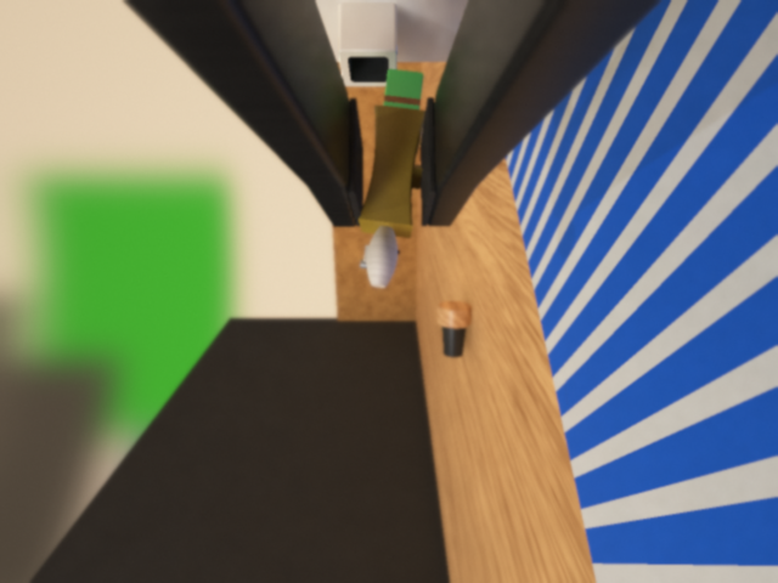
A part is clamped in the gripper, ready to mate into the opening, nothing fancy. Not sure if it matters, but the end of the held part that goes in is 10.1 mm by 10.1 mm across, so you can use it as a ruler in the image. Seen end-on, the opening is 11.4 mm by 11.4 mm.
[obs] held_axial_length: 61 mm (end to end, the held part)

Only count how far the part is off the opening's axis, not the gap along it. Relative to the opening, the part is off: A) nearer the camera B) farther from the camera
A
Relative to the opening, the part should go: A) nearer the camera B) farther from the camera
B
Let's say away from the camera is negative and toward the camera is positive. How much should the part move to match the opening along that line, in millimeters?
-2.3 mm
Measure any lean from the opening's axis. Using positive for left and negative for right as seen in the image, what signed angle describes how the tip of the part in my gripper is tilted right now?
-7.5°
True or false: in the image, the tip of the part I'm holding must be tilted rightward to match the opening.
False
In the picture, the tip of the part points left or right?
right
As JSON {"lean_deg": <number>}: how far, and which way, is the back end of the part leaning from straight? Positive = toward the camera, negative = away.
{"lean_deg": -2.2}
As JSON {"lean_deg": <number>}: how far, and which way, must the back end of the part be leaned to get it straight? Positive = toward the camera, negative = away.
{"lean_deg": 2.2}
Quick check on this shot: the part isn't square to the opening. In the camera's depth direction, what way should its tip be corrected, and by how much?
Away from the camera, 2.2°
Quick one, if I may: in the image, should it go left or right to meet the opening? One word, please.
left
